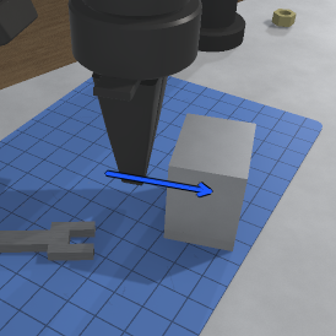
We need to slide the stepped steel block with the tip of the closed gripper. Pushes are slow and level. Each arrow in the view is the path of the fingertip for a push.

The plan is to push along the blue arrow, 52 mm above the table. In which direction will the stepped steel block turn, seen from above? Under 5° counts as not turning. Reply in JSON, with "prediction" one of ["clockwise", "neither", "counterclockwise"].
{"prediction": "counterclockwise"}
